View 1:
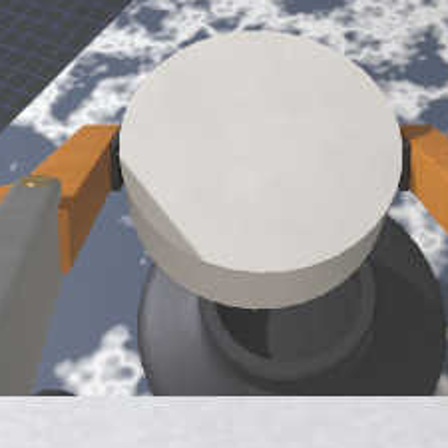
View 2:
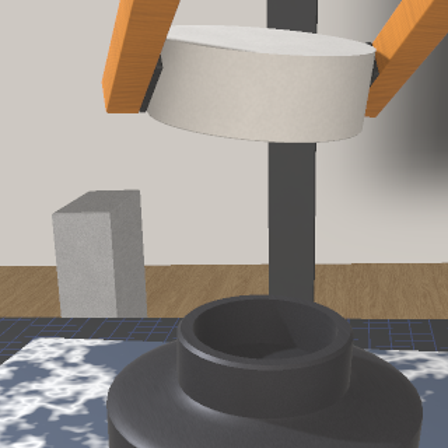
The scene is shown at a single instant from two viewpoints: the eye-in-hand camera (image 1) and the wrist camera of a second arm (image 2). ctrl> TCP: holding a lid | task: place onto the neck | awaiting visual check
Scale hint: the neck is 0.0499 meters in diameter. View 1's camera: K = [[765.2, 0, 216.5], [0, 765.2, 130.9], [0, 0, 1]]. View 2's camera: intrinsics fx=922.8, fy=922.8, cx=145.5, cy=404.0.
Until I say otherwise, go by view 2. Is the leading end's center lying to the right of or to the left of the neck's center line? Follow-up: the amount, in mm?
Left, 4.8 mm

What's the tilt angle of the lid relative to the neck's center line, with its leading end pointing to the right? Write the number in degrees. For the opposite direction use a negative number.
-5

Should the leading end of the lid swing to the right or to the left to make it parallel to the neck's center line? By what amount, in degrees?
Right, 5°

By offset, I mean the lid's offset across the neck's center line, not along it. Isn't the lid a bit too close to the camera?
Yes

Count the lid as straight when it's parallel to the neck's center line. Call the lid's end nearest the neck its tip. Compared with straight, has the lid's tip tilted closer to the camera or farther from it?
Closer to the camera.

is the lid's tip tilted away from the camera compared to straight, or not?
no

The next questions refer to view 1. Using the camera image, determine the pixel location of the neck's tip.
(286, 287)

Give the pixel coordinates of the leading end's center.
(256, 186)

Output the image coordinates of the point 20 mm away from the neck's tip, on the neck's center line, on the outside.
(285, 258)

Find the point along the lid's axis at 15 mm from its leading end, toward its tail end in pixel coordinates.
(259, 149)

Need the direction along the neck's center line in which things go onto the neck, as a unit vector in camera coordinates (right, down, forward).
[0.10, 0.54, 0.84]

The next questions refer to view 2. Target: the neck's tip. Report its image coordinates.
(264, 327)

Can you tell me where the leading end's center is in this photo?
(253, 118)

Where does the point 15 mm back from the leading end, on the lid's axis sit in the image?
(261, 55)

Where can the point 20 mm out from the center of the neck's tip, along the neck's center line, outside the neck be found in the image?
(267, 260)

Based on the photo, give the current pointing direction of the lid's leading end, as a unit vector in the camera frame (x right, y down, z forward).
[-0.06, 0.88, 0.47]

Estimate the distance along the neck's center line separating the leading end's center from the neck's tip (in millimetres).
58.2 mm

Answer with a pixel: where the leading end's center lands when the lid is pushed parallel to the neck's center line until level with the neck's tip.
(247, 329)

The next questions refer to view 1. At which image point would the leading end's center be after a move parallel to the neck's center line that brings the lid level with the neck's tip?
(268, 287)

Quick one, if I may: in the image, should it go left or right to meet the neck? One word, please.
right

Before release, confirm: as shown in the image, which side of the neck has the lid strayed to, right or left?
Left
